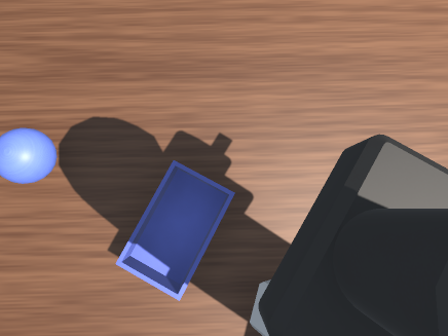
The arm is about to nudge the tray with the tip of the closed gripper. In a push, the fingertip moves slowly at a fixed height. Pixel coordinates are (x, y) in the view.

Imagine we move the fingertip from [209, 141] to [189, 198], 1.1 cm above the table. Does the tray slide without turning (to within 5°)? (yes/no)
yes
